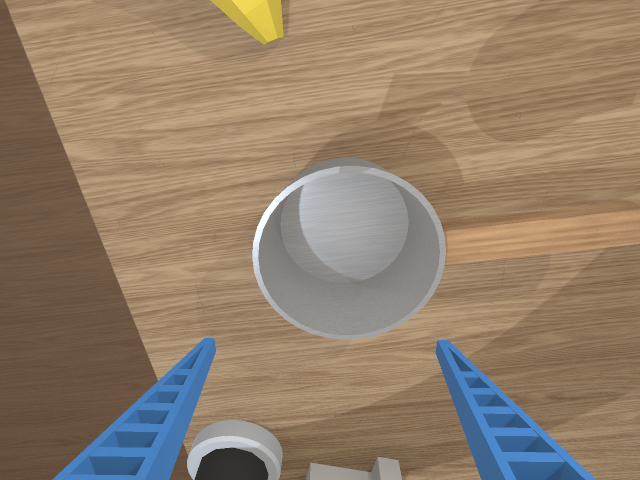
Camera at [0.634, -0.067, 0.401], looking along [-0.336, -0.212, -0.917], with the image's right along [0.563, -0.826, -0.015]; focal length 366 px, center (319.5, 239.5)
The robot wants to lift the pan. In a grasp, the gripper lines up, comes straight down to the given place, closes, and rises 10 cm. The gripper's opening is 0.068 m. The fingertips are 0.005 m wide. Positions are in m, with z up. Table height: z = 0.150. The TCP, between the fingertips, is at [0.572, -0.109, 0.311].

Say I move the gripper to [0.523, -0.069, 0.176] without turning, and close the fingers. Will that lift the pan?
Yes

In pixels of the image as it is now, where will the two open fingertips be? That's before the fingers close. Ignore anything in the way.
[183, 233] and [285, 233]
